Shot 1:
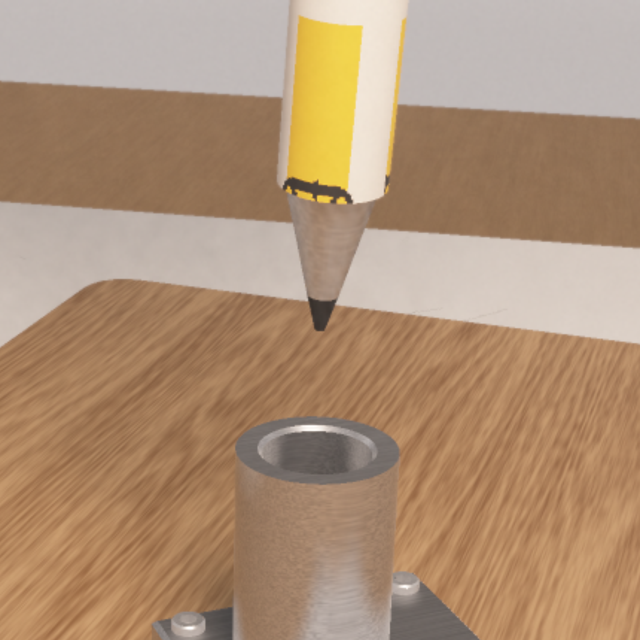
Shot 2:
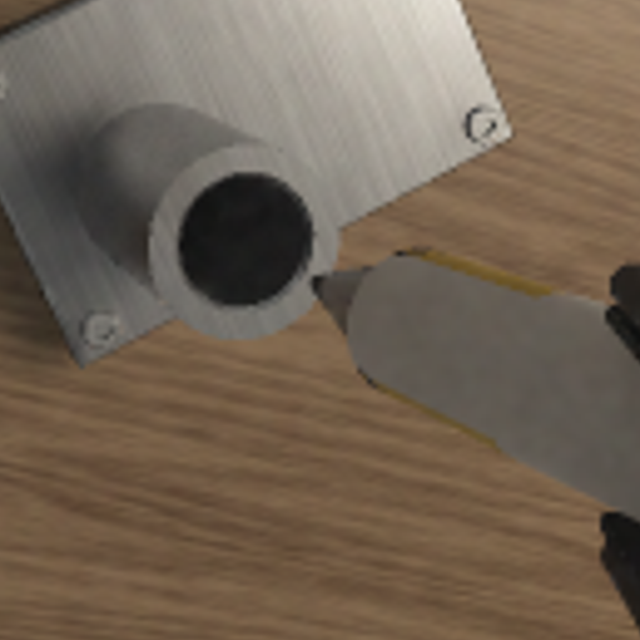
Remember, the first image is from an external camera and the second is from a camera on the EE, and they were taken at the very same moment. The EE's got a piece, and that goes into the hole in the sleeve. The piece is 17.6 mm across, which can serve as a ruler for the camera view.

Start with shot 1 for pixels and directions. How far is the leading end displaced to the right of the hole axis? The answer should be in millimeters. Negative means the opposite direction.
0
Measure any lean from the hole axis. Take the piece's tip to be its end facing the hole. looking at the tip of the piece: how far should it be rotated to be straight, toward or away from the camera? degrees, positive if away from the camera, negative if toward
-5°
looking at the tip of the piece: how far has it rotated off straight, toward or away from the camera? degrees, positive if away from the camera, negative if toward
+5°
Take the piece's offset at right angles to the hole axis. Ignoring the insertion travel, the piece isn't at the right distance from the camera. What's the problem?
It's too close to the camera.
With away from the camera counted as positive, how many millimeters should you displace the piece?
2 mm
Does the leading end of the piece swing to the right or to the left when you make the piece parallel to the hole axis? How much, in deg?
3° right
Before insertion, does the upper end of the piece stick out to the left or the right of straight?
right
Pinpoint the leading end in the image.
(319, 329)
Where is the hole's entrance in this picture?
(317, 448)
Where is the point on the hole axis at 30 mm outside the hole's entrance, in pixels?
(323, 281)
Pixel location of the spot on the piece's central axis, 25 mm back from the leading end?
(332, 185)
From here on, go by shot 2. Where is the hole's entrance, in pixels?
(245, 243)
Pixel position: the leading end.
(314, 282)
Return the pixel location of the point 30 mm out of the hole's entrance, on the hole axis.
(326, 295)
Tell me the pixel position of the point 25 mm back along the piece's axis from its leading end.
(414, 322)
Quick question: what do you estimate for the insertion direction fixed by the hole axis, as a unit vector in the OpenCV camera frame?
[-0.27, -0.12, 0.95]
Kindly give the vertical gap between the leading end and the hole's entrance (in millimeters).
22
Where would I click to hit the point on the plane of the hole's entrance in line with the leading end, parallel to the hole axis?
(255, 244)
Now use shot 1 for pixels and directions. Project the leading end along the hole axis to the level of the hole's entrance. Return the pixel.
(315, 452)
